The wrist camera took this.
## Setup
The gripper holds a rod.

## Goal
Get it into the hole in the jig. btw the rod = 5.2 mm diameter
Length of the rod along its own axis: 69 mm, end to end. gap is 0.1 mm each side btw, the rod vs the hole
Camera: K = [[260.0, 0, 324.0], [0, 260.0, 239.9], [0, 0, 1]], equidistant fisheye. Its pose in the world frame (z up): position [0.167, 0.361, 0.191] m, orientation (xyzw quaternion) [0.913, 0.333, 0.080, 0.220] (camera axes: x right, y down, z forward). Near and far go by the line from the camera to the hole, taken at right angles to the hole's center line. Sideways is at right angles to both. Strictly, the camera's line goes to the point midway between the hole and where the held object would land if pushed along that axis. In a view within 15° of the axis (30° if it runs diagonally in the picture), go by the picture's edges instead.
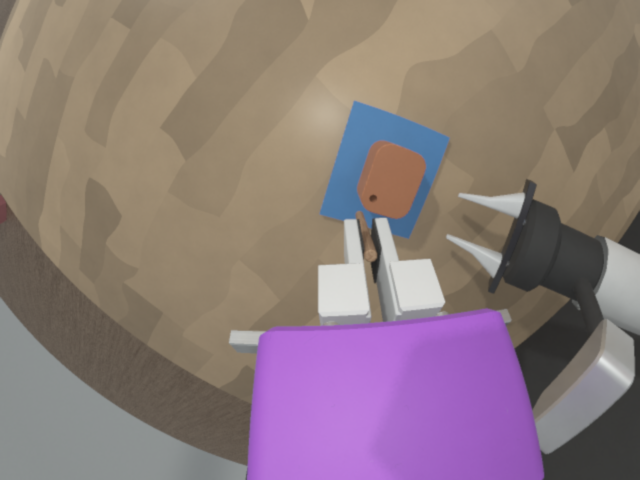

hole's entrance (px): (373, 198)
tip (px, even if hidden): (359, 214)
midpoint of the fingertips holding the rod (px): (364, 237)
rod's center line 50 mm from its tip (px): (366, 240)
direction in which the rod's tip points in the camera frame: [0.06, -0.33, 0.94]
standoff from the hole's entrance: 8 mm
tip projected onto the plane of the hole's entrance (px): (357, 210)

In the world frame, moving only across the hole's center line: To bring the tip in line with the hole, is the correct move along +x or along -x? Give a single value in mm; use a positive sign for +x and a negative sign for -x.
2

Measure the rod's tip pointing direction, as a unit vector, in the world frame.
[0.14, -0.06, -0.99]

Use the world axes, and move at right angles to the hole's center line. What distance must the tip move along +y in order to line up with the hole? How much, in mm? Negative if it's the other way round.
13

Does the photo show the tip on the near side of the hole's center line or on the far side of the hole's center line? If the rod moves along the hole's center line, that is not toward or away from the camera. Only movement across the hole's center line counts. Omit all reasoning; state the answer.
far side

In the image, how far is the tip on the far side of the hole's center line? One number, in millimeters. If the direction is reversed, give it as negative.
3

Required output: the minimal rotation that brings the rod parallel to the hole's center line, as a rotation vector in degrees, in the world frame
[4, 8, 0]

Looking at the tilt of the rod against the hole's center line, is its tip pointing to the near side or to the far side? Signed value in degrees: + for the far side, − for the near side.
9

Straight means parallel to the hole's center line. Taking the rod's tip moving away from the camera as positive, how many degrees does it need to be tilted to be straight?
-9°
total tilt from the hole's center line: 9 degrees
